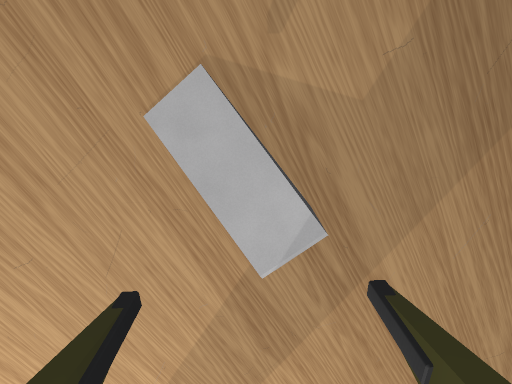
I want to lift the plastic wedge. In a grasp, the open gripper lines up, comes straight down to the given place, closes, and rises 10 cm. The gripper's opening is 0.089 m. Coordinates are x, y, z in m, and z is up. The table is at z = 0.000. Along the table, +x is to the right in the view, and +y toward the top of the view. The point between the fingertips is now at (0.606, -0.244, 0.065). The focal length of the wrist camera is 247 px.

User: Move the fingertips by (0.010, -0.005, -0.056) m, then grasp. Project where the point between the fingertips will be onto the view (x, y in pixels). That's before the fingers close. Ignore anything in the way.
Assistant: (268, 233)

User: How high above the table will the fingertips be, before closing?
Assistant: 0.009 m

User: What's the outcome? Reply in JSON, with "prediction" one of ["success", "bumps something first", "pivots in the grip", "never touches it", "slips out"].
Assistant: {"prediction": "slips out"}

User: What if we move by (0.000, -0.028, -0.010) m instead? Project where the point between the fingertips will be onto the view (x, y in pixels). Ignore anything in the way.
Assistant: (254, 324)

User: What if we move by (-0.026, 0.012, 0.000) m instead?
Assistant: (185, 269)

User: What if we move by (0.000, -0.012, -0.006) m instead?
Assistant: (254, 304)

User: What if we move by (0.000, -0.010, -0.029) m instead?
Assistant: (253, 267)
